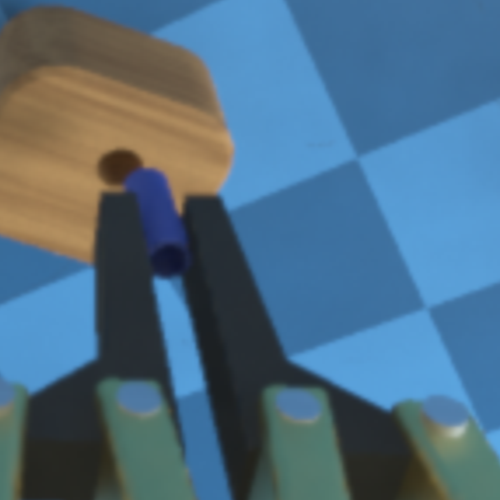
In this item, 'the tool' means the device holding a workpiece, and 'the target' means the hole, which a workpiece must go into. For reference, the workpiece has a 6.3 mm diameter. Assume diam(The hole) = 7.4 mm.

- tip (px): [146, 186]
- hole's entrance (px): [119, 168]
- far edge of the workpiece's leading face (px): [149, 204]
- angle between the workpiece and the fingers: 4°
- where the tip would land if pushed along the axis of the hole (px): [136, 139]
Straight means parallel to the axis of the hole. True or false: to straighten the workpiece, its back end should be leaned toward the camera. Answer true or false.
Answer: false
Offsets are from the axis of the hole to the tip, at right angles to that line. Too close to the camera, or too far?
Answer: Too close.
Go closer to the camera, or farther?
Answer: Farther.
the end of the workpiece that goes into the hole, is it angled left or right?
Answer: left
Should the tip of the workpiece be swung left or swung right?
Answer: It should be swung right.
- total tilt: 6°
